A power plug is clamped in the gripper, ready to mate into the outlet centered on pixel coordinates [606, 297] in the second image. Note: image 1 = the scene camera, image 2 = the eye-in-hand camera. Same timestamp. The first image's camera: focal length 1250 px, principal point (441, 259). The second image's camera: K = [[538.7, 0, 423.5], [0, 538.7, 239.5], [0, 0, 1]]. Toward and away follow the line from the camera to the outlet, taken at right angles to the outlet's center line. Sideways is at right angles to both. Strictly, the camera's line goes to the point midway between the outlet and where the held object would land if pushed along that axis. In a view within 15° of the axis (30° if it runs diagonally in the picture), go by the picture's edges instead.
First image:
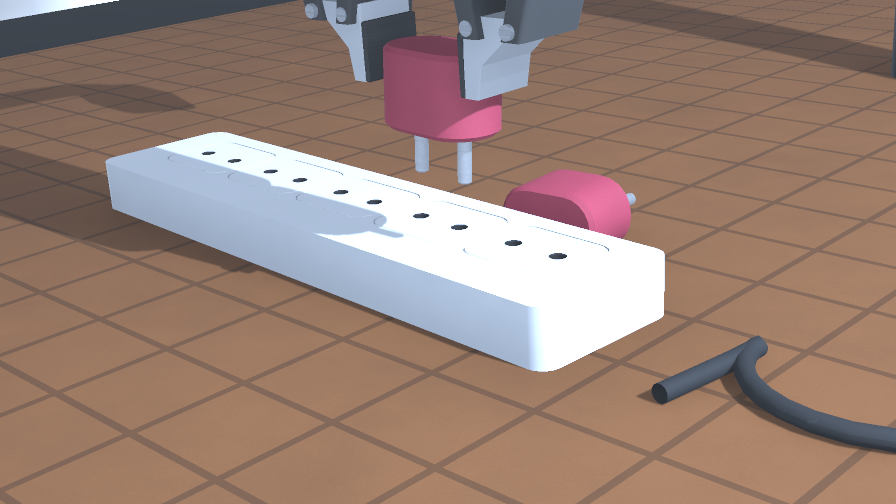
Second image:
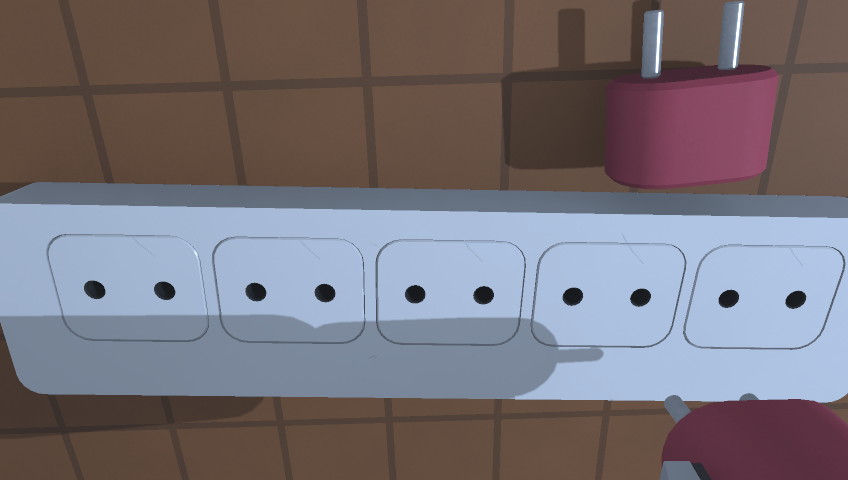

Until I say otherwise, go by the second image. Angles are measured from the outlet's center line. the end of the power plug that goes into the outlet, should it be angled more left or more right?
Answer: right

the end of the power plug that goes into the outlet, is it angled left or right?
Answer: left

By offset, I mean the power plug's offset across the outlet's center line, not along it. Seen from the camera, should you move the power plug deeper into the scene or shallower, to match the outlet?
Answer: Shallower
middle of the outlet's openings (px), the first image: (439, 221)
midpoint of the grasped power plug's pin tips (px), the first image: (443, 176)
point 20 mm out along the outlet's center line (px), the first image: (436, 164)
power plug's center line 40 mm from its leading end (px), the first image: (441, 50)
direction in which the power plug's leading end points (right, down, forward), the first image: [0.01, 0.94, 0.35]
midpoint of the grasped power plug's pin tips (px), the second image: (708, 400)
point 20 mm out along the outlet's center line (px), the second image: (633, 335)
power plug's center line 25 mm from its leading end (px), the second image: (773, 476)
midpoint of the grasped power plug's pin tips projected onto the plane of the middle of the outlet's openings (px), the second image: (668, 347)
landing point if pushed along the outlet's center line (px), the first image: (446, 247)

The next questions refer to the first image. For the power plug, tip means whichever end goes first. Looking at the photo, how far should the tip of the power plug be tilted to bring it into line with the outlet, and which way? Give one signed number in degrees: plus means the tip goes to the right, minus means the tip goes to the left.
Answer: 2°

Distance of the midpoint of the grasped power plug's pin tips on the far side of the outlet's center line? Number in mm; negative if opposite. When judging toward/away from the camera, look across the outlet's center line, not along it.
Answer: -26.1
